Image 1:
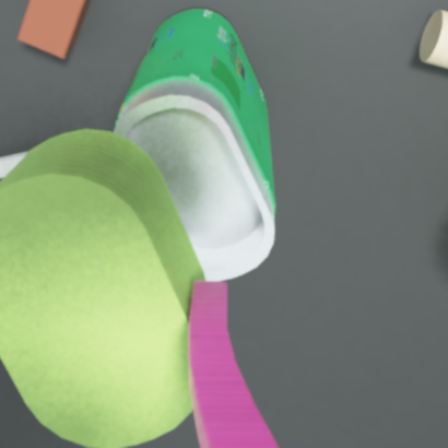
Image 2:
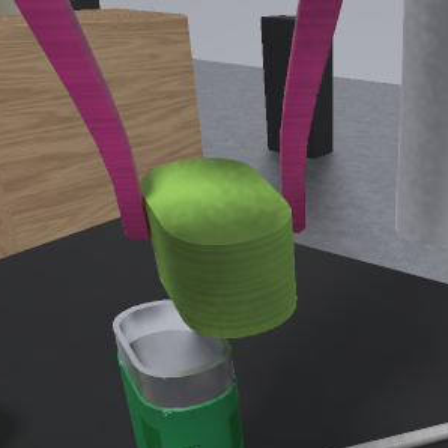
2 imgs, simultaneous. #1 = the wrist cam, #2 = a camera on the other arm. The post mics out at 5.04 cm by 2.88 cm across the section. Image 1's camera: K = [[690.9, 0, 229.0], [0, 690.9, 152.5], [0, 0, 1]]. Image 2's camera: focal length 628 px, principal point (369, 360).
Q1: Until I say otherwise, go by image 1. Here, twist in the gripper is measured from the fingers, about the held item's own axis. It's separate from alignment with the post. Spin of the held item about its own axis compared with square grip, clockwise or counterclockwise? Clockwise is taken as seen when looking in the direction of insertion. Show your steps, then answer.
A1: Across its leading end, its midline runs from (39, 275) to (183, 223)
Square in the fingers, that would run from (32, 249) to (189, 249)
So it's rolled about 21° counterclockwise
So: Counterclockwise
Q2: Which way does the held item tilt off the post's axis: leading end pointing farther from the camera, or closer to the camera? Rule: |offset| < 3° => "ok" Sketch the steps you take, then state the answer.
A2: If it were straight, the held item would be seen about 34° from end-on
It's seen about 26° from end-on
Its rear end leans 34 - 26 = 8° closer to the camera, so its leading end points farther from the camera
So: Farther
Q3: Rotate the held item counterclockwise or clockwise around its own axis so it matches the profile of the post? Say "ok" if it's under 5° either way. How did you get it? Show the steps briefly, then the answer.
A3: Across its leading end, its midline runs from (39, 275) to (183, 223)
Matched to the post, that would run from (41, 278) to (181, 220)
So it's rolled about 3° clockwise
So: ok
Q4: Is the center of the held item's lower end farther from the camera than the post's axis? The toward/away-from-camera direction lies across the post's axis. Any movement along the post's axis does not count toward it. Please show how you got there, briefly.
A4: Image 1: leading end at (110, 249), post at (194, 194)
Image 2: leading end at (225, 285), post at (170, 334)
Let g be the gap along the axis, d the offset away from image 1's camera, and s the offset to the right in image 1
s ≈ -15.7 mm
In image 1 it looks 14.9 mm out along the axis: 0.47 g + 0.88 d + 0.09 s = 14.9
In image 2 it looks 13.1 mm out along the axis: 0.87 g + 0.44 d + 0.21 s = 13.1
Solving: g = 13.0 mm, d = 11.6 mm
So: Yes
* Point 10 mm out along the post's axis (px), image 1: (191, 215)
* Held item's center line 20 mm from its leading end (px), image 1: (94, 292)
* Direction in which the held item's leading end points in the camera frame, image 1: [0.00, -0.29, 0.96]
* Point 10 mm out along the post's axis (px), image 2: (165, 306)
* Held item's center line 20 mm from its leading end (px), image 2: (217, 228)
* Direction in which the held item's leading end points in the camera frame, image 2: [-0.03, 0.76, 0.65]
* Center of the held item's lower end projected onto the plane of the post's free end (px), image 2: (229, 320)
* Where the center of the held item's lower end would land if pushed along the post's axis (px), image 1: (120, 220)
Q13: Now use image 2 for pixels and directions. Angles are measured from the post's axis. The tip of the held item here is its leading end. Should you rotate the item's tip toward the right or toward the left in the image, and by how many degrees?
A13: Toward the left, 2°
